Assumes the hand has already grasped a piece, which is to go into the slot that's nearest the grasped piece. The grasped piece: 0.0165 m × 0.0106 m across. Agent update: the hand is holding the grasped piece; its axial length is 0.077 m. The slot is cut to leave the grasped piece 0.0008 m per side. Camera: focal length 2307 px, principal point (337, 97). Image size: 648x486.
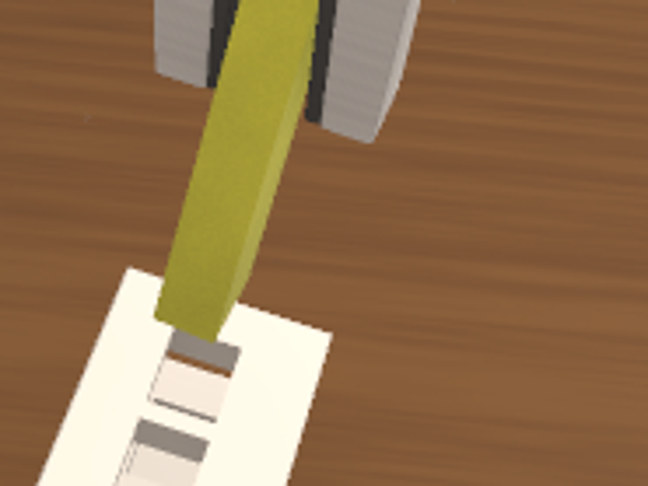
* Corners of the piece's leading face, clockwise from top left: (190, 258), (244, 280), (211, 342), (155, 319)
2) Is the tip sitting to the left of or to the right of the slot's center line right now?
Left
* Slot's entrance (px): (194, 374)
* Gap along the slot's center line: 19.9 mm
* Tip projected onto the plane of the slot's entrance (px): (177, 379)
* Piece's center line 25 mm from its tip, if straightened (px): (232, 191)
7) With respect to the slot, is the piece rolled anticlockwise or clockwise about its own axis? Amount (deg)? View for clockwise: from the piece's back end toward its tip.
6° clockwise
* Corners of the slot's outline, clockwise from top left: (174, 326), (241, 348), (215, 423), (145, 400)
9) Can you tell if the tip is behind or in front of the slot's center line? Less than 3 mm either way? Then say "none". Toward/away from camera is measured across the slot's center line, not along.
none
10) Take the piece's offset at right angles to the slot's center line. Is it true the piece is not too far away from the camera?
Yes
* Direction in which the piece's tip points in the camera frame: [-0.23, 0.73, 0.64]
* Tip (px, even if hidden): (200, 299)
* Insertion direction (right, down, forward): [-0.23, 0.73, 0.64]
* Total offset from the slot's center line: 3.4 mm
